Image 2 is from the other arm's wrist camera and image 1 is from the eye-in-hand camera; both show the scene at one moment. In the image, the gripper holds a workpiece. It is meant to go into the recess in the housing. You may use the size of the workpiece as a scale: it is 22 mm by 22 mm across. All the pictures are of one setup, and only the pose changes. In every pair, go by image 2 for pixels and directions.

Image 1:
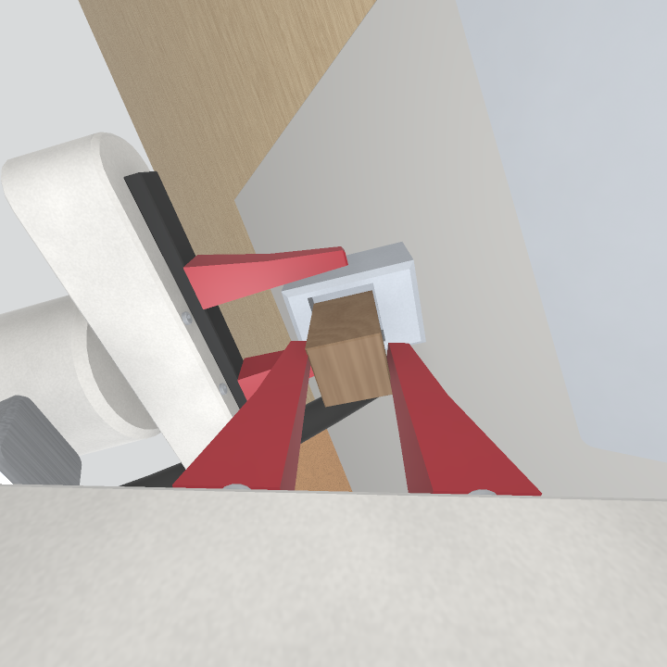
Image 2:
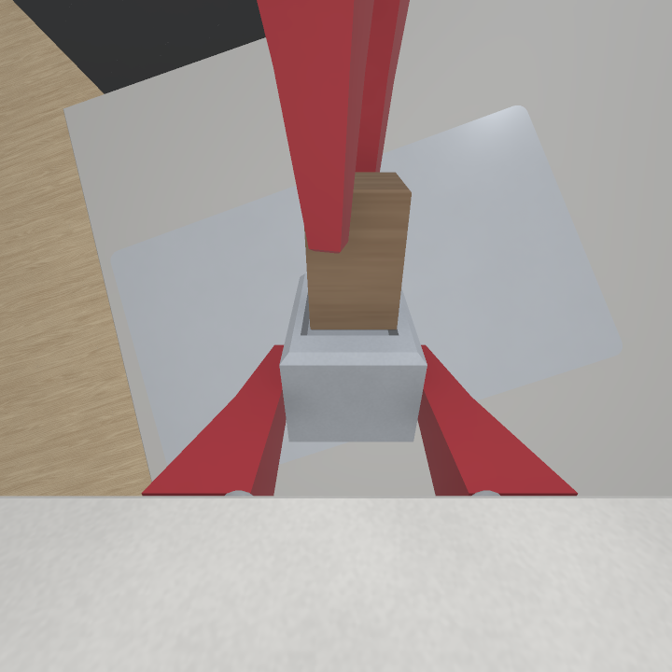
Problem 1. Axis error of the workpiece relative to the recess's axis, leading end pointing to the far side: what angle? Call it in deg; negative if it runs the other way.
0
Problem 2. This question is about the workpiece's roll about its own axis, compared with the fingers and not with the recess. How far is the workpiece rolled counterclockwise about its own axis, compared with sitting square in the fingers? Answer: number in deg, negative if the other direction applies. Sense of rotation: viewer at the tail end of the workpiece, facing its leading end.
+15
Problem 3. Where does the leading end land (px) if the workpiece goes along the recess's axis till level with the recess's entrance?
(352, 310)

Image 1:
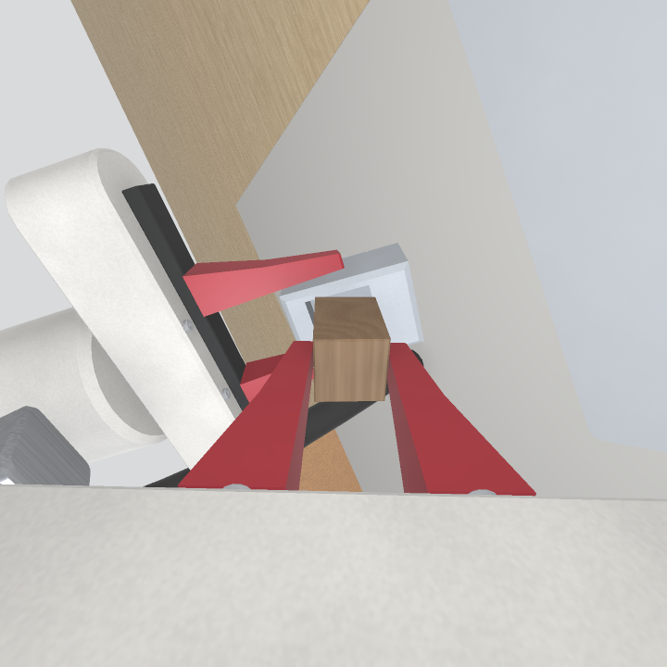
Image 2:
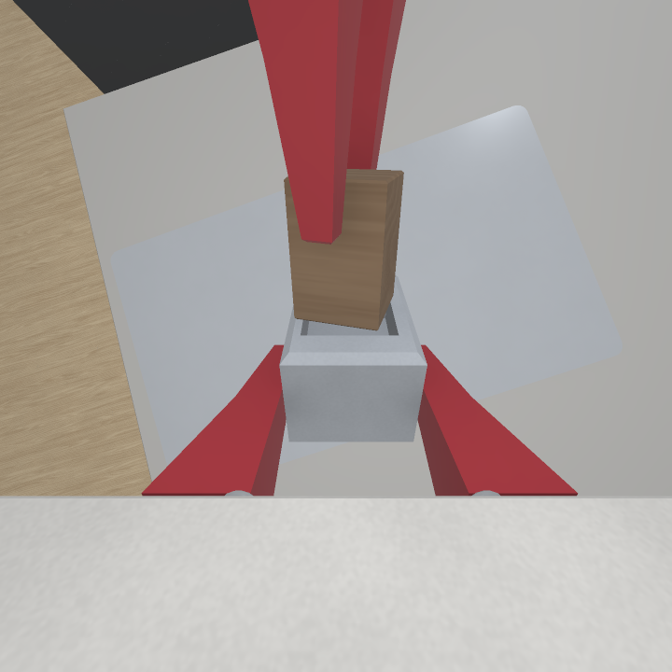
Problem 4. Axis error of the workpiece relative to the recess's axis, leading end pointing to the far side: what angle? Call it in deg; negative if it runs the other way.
-3
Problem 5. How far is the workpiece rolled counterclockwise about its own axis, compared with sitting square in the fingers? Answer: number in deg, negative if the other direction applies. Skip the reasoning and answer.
0
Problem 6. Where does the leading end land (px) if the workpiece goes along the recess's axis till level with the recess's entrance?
(347, 311)

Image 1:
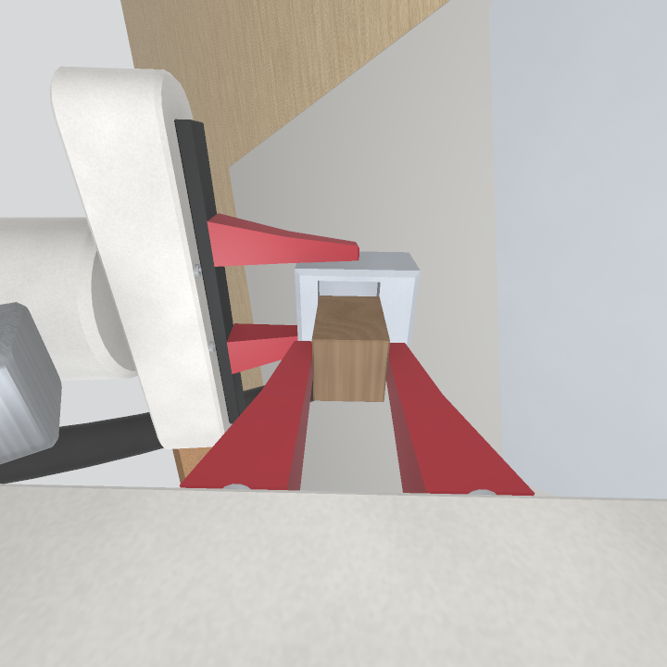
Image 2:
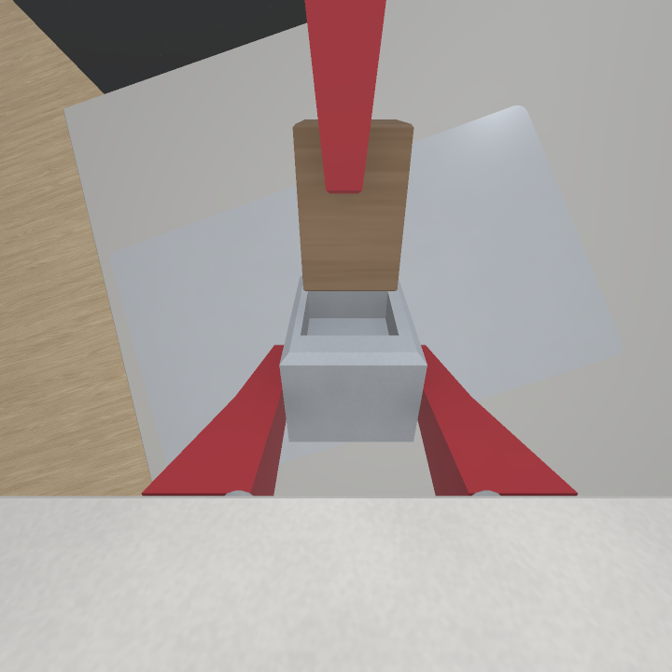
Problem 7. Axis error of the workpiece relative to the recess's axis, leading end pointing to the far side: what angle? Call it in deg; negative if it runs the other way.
0
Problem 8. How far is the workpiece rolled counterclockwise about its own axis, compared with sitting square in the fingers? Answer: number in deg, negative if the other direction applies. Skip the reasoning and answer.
0
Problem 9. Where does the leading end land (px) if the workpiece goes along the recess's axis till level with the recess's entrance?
(348, 311)

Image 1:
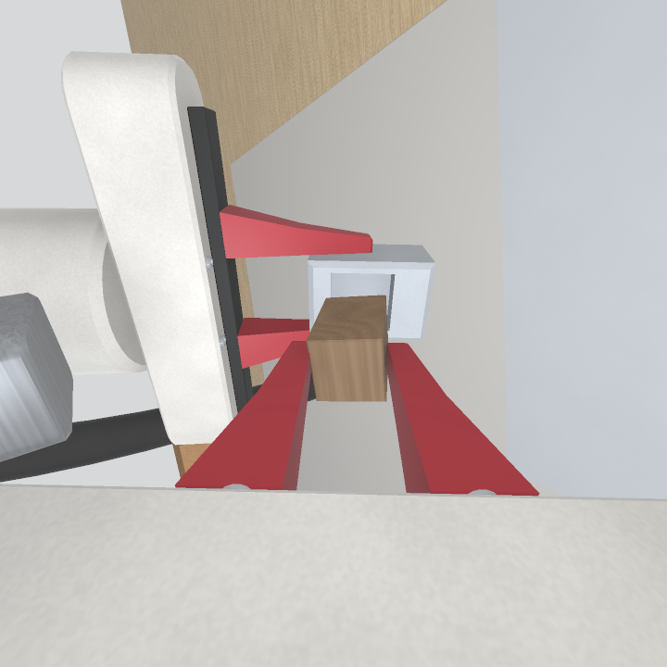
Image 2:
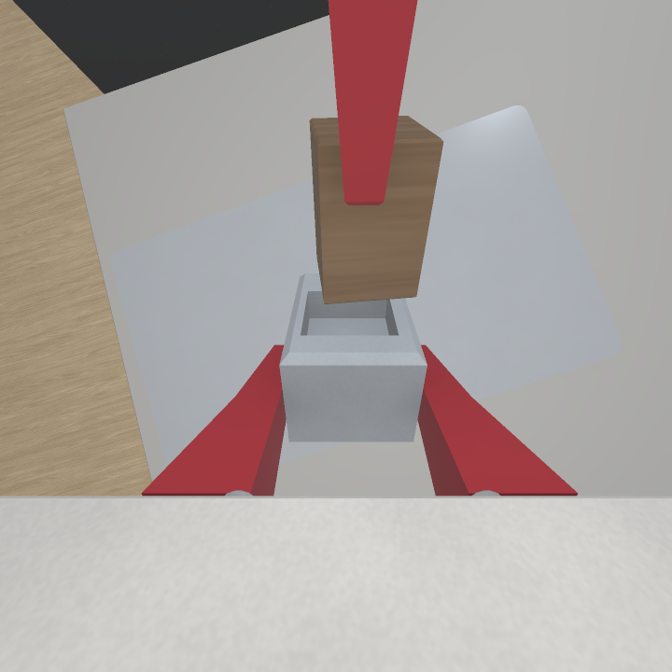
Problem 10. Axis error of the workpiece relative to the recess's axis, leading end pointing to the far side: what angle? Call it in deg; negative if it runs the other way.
+8
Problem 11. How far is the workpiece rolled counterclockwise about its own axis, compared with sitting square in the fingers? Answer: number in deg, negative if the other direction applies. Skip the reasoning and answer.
+7
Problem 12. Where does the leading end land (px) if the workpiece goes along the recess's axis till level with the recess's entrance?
(361, 314)

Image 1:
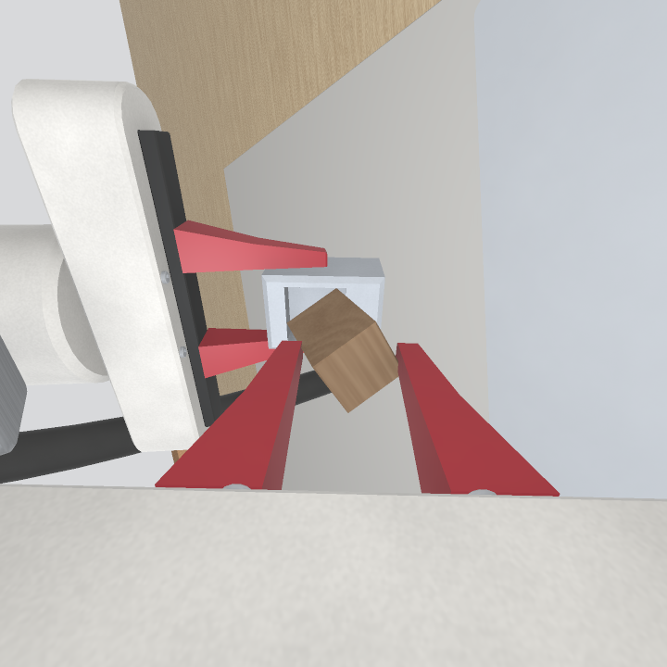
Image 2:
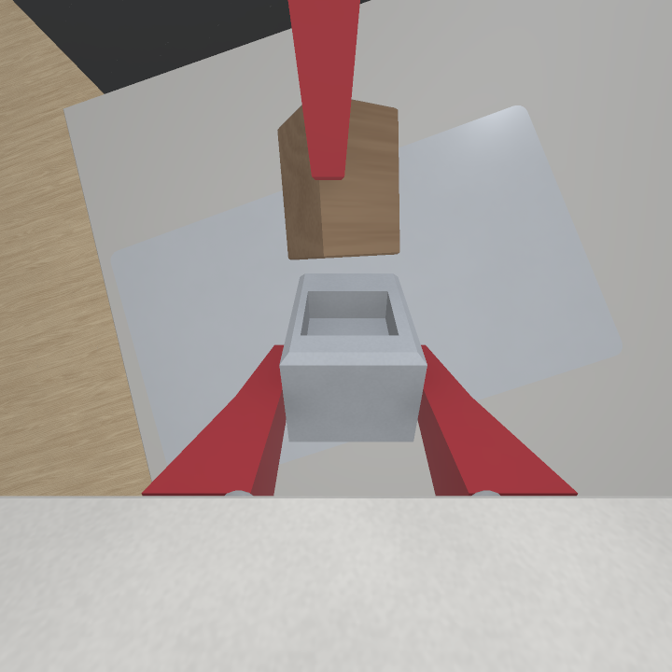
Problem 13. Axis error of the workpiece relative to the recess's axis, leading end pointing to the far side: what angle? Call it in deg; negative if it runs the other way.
-21
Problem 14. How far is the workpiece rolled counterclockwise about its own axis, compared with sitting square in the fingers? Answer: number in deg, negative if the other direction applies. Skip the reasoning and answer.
+31
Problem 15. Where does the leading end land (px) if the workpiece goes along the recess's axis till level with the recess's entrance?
(341, 302)

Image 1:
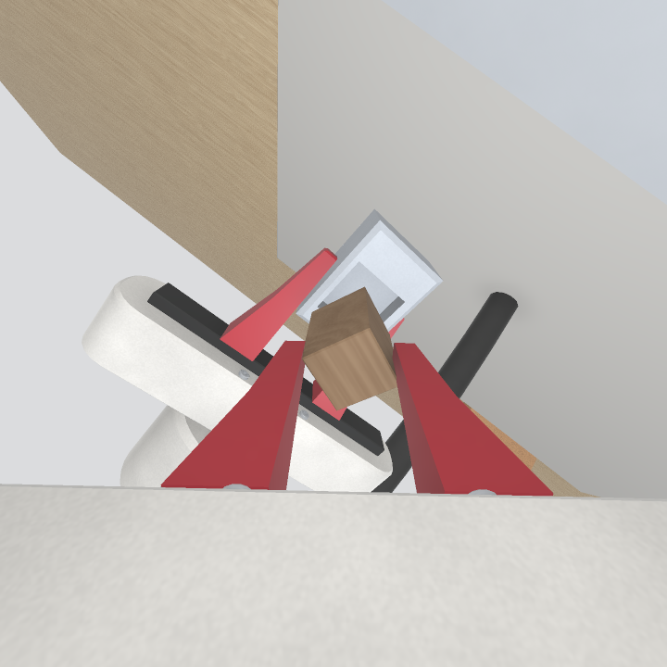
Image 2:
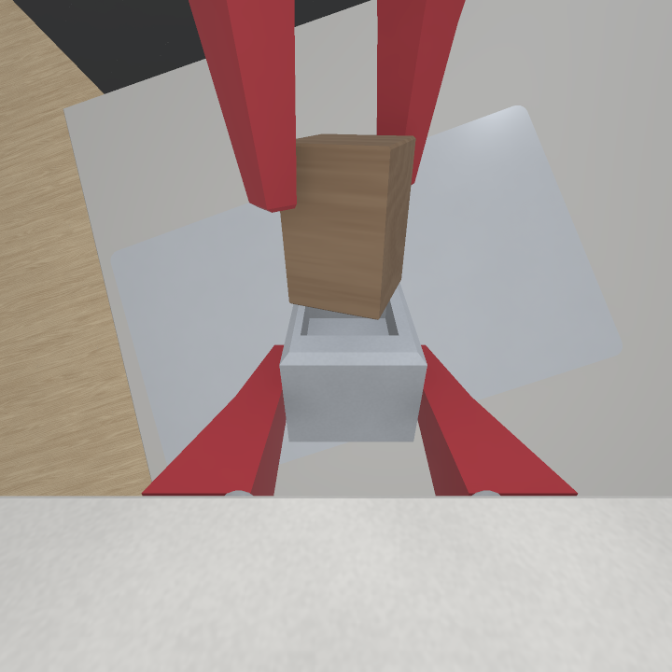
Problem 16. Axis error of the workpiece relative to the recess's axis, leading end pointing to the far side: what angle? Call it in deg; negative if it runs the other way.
0
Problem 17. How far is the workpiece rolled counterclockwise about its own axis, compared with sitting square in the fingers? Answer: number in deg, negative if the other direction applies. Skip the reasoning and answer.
+29
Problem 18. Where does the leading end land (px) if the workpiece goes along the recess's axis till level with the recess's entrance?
(348, 321)
